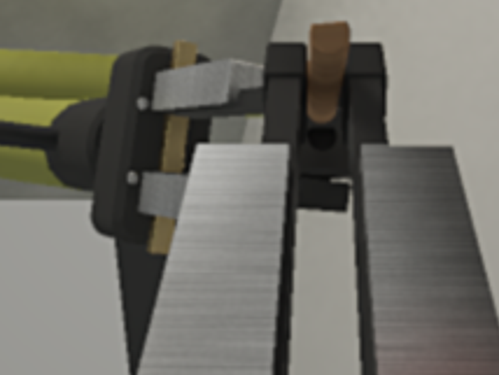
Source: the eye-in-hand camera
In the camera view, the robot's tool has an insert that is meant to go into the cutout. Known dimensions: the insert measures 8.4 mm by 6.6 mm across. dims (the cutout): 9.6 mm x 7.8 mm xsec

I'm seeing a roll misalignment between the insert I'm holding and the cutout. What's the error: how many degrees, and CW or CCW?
9° CCW
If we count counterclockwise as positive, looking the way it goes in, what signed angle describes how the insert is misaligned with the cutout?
9°
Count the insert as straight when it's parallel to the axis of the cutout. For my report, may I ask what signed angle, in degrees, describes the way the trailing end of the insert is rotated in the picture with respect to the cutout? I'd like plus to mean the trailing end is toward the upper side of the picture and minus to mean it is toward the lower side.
+2°
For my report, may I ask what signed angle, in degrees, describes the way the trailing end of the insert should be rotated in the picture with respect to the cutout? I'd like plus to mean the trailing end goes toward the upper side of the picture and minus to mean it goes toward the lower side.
-2°
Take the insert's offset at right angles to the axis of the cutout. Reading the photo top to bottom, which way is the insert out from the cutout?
Toward the top
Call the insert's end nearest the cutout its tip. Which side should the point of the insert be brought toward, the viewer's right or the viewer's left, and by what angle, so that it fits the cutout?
The viewer's right, 2°
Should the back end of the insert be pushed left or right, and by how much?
Left, 2°
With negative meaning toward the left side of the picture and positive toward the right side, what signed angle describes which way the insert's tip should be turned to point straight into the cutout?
+2°
